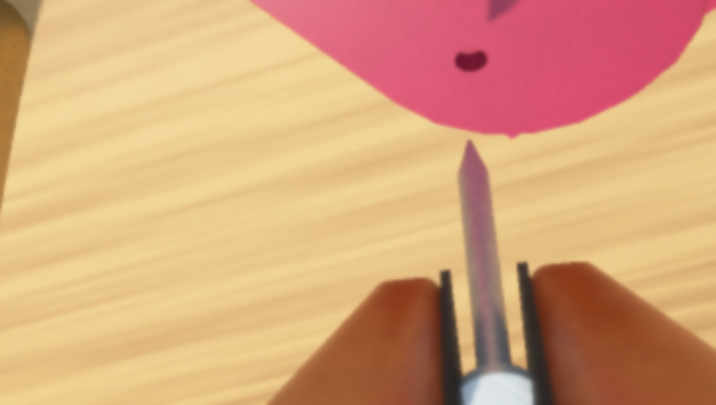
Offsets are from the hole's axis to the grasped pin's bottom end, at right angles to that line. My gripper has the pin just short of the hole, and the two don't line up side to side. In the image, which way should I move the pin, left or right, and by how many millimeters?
Right, 1.0 mm
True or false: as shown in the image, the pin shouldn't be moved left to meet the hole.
True
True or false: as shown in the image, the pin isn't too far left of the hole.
False
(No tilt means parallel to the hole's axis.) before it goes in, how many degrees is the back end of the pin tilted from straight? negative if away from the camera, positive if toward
+2°
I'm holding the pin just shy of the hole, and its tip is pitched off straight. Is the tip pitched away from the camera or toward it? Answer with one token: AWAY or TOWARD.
AWAY
